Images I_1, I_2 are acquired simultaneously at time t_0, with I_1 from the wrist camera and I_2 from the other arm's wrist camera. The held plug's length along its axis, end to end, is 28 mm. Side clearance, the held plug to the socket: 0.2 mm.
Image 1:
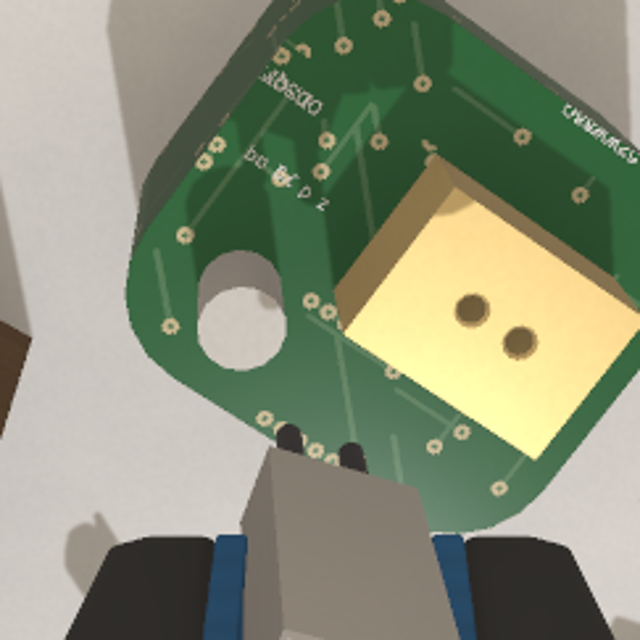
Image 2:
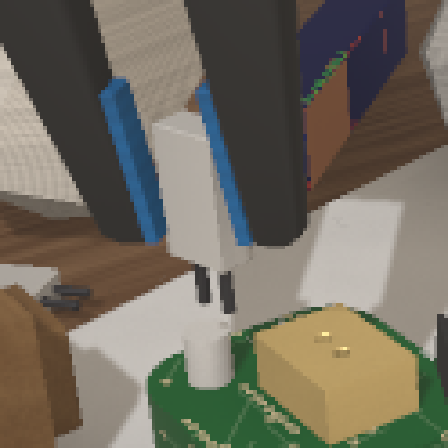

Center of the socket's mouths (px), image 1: (496, 326)
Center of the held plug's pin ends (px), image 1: (319, 444)
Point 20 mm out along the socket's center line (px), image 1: (559, 452)
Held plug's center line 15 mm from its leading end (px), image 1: (338, 562)
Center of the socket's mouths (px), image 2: (333, 345)
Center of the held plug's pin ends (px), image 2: (216, 306)
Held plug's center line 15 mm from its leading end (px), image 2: (205, 212)
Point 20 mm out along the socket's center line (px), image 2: (323, 220)
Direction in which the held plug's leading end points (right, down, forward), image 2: [0.09, 0.88, 0.47]
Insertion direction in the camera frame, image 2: [0.09, 0.88, 0.47]
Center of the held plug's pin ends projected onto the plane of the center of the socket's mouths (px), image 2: (222, 350)
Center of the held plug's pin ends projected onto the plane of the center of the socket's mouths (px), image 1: (312, 399)

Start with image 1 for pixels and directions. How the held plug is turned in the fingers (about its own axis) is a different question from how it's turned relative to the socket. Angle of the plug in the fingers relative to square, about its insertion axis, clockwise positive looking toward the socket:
+20°

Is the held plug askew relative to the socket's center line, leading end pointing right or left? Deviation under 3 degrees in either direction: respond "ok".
ok

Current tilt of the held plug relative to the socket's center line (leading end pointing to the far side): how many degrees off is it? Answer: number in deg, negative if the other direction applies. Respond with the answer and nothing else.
0

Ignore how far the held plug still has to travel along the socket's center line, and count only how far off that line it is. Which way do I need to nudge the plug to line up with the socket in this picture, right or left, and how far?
Right, 16 mm

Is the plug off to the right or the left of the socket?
It's off to the left.

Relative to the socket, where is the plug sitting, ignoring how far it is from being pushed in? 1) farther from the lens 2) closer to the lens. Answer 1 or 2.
1

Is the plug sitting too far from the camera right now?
Yes

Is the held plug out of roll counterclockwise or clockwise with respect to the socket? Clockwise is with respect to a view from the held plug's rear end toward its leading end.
Counterclockwise

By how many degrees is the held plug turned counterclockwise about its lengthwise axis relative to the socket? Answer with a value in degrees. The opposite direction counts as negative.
16

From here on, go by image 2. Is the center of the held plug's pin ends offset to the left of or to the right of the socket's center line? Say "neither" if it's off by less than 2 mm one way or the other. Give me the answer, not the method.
Left
